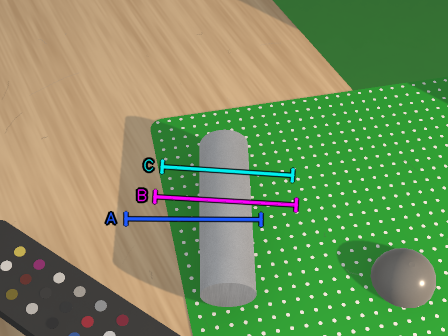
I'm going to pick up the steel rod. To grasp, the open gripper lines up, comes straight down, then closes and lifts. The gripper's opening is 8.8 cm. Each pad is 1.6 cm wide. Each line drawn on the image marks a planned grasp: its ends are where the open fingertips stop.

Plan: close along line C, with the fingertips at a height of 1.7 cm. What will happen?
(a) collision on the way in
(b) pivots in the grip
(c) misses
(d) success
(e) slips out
b
